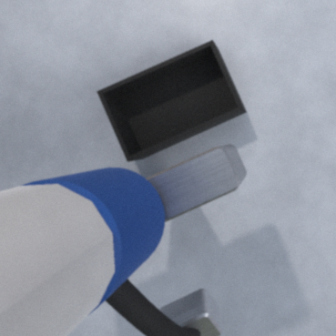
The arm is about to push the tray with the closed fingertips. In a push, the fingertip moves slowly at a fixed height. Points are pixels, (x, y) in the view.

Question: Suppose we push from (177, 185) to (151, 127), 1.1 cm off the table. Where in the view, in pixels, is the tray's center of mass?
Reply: (177, 102)

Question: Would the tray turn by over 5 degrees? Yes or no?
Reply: Yes
